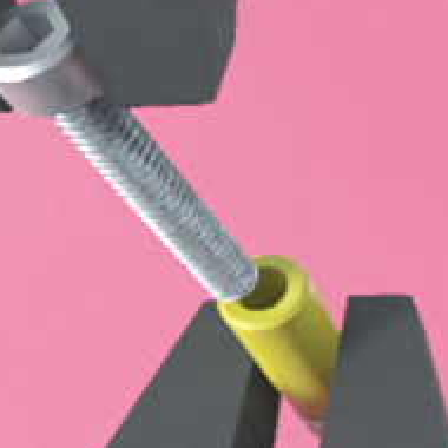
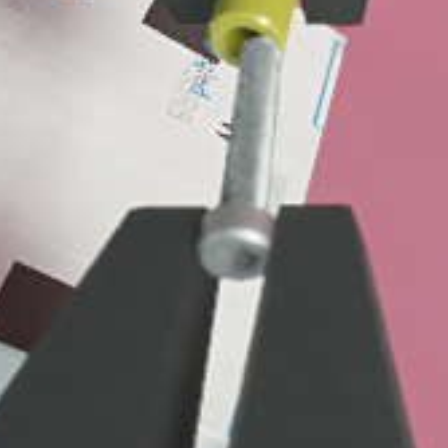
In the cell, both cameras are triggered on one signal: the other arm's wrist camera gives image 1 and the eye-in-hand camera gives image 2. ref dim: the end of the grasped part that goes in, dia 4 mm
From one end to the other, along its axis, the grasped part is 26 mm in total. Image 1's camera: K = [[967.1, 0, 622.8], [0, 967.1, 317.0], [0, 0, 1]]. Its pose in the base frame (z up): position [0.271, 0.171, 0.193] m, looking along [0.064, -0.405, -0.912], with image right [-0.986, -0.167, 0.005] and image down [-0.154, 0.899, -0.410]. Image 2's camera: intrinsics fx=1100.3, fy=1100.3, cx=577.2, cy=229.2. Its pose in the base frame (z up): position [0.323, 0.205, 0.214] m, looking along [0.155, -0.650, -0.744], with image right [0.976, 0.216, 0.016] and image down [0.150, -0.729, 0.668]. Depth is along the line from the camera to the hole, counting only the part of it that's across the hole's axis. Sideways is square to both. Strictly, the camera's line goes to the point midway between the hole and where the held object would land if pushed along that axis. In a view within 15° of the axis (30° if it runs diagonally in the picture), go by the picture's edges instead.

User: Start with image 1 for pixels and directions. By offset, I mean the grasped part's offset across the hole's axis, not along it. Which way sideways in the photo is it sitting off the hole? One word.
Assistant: left
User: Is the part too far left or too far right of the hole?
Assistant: left
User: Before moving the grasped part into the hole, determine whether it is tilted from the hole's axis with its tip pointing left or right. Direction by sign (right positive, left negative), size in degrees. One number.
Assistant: 3.9
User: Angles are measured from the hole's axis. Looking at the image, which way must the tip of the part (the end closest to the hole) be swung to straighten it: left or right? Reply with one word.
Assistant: left
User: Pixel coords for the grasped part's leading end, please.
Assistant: [234, 281]
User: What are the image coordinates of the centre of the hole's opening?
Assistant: [261, 288]
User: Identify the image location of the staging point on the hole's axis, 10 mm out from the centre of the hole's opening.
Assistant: [214, 215]
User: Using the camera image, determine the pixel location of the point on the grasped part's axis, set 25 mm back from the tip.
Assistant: [39, 52]
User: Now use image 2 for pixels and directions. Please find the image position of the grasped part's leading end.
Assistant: [262, 52]
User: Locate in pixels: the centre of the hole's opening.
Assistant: [246, 44]
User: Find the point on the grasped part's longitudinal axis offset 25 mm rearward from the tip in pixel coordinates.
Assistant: [238, 246]
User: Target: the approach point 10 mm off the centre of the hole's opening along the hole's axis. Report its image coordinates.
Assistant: [227, 114]
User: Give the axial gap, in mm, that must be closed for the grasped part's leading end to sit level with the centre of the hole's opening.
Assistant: 1 mm
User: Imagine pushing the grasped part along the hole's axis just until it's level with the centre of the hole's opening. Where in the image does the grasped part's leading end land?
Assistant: [264, 44]
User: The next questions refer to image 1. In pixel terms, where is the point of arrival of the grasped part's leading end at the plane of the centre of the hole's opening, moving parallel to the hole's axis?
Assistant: [240, 289]
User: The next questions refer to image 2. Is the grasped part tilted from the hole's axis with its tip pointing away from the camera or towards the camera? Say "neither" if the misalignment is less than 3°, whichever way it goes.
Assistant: neither
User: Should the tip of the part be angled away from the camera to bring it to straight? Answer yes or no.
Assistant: no
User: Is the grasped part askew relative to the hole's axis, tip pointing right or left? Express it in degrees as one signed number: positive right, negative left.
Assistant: -4.2
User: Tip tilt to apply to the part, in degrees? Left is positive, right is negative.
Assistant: -4.2°
